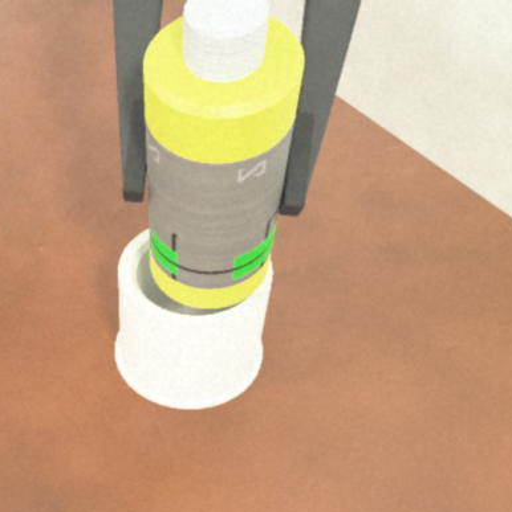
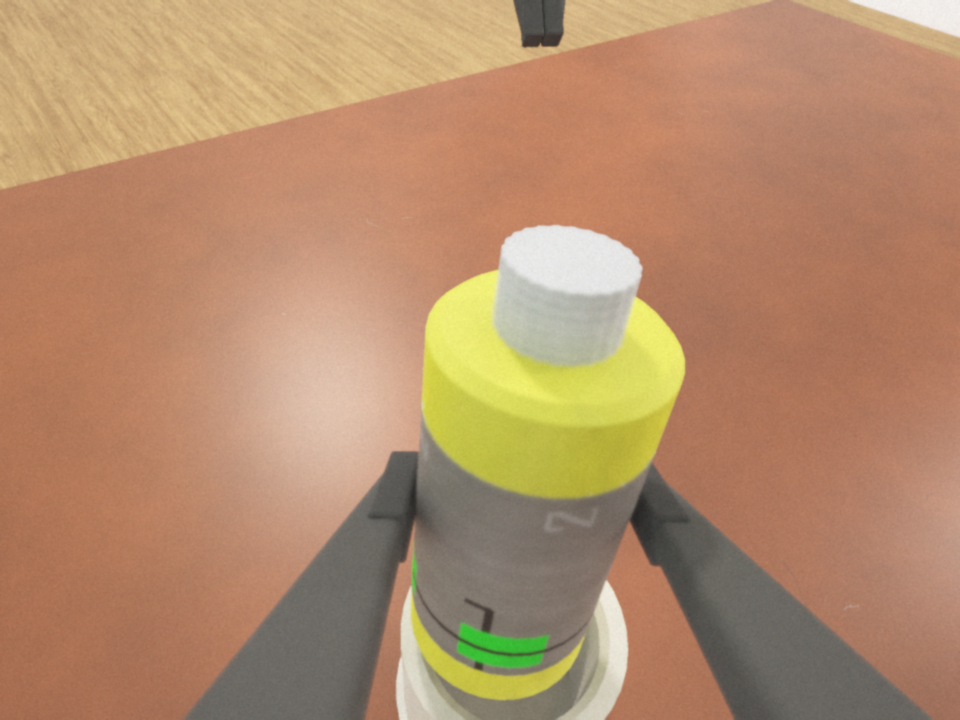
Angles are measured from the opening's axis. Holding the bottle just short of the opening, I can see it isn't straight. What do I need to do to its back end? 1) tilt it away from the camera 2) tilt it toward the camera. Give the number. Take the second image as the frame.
2

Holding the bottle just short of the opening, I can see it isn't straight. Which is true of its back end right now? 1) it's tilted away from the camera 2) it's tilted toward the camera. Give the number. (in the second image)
1

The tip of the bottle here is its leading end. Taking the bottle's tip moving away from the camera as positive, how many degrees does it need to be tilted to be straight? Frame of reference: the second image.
9°

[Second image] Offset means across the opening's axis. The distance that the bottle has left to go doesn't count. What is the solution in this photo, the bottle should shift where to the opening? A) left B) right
B

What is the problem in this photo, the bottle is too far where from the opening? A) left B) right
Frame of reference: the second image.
A
